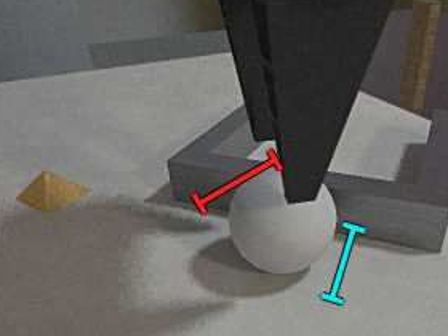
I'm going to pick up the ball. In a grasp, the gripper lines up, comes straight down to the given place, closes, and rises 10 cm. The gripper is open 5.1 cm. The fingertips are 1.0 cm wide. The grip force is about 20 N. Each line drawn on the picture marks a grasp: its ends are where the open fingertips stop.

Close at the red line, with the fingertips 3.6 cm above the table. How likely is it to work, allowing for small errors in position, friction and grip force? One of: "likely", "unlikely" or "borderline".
unlikely
